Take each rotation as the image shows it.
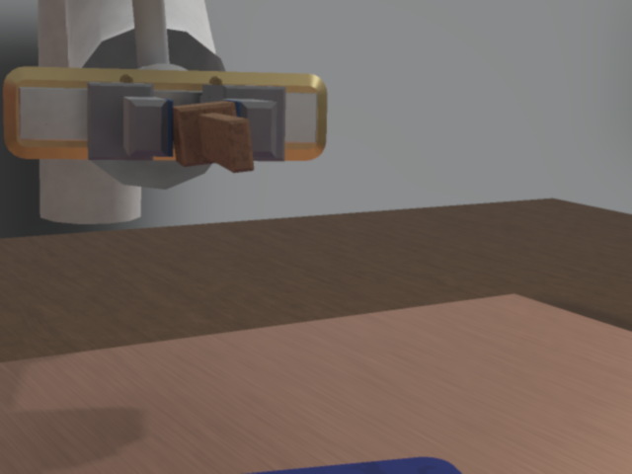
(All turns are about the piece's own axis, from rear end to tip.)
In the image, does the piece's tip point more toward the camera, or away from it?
Toward
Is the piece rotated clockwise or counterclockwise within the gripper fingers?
Counterclockwise
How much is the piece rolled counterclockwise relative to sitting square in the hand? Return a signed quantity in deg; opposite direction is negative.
7.0
